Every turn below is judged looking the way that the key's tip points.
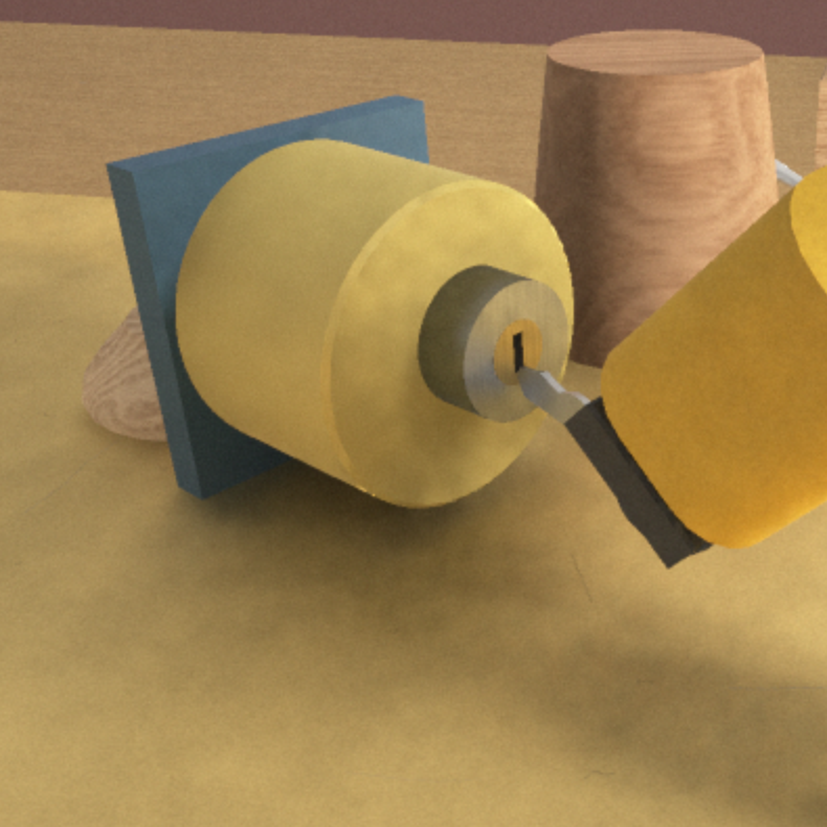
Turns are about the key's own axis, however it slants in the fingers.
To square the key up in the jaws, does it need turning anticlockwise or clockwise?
anticlockwise
